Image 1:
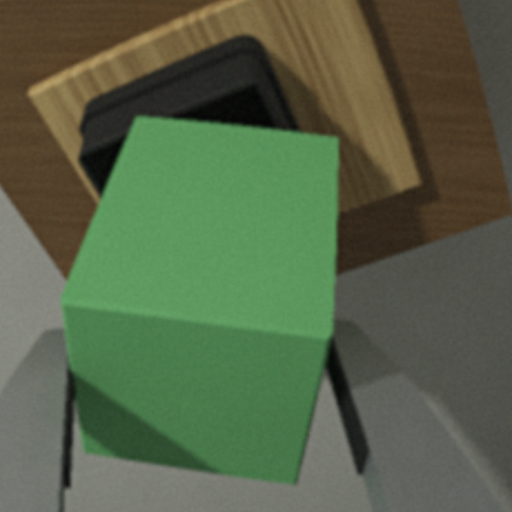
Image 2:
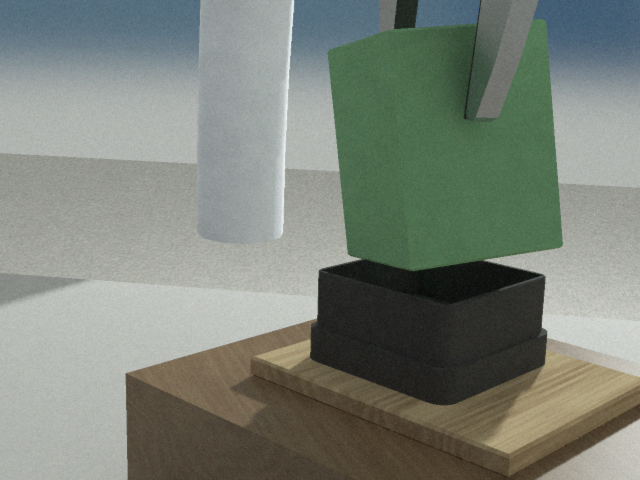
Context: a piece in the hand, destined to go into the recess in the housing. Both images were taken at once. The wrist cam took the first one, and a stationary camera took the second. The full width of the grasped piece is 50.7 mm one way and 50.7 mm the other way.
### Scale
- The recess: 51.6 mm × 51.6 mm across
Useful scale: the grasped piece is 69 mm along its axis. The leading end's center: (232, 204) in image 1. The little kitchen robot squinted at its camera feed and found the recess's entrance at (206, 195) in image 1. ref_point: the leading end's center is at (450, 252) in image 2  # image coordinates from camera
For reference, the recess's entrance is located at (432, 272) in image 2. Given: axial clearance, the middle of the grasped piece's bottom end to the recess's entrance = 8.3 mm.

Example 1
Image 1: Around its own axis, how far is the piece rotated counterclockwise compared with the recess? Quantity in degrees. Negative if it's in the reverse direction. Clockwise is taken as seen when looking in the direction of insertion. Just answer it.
-26

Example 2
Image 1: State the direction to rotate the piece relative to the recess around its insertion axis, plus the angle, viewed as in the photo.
counterclockwise, 26°

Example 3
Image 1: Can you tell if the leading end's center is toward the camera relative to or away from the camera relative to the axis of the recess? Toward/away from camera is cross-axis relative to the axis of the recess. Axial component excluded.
toward

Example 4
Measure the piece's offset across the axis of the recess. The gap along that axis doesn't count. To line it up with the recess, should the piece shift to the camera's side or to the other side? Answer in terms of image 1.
the other side

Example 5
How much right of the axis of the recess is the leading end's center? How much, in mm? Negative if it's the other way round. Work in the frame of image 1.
7.0

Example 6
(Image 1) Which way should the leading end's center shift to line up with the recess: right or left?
left

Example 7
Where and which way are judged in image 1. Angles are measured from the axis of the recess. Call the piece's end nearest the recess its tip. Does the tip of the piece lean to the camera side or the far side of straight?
It leans to the camera side, by 4°.

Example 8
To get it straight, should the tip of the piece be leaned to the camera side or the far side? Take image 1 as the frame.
Lean it 4° to the far side.

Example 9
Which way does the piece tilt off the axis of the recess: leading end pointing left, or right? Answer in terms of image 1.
right

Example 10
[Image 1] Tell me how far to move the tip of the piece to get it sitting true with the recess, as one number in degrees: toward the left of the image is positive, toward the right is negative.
9°

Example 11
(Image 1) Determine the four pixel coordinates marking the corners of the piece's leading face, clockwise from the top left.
(140, 117), (334, 138), (312, 283), (145, 262)

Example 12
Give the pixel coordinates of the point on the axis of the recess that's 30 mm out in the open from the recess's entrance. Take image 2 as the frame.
(437, 181)

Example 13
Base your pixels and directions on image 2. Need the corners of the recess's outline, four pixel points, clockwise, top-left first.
(320, 270), (419, 246), (543, 275), (447, 305)

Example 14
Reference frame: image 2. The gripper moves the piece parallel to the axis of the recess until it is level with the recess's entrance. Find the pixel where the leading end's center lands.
(448, 277)

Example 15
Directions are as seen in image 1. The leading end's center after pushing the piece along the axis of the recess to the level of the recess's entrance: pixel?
(231, 188)
